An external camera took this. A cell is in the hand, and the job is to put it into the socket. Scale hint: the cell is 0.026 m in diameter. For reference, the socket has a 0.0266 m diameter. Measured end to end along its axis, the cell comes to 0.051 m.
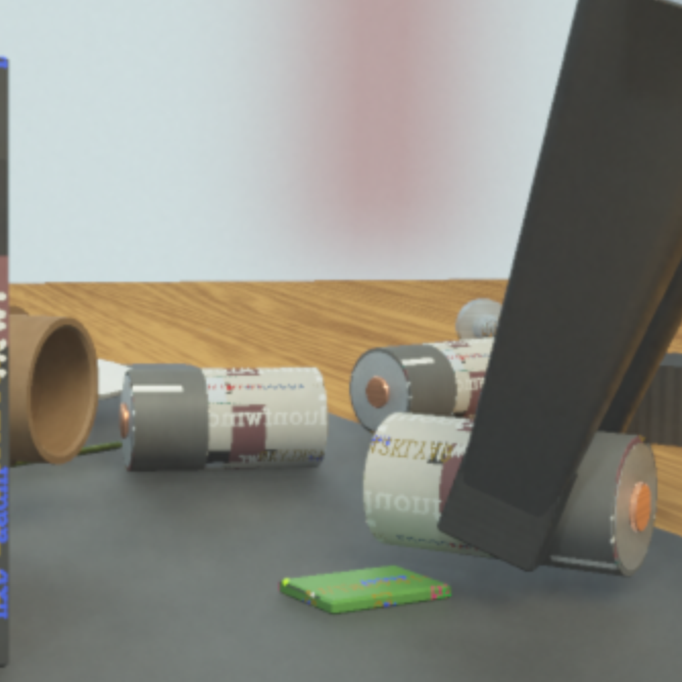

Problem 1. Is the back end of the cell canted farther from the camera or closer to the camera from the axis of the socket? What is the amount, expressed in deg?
closer, 7.1°

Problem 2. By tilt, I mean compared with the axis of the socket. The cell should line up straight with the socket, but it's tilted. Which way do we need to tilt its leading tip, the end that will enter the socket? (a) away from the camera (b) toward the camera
b

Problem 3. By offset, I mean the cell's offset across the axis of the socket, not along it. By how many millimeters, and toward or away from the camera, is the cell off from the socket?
2.7 mm away from the camera.

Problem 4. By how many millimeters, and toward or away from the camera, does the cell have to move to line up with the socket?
2.7 mm toward the camera.

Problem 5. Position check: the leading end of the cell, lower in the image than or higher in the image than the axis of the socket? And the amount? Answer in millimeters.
lower, 12.6 mm

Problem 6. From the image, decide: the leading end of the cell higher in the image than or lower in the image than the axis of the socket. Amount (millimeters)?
lower, 12.6 mm
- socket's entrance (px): [64, 390]
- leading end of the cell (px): [391, 478]
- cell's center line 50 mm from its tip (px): [636, 506]
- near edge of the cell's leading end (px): [362, 476]
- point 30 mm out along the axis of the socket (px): [191, 399]
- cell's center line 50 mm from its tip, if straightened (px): [645, 499]
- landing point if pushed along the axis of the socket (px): [65, 450]
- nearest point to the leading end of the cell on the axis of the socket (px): [391, 413]
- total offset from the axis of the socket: 12.9 mm
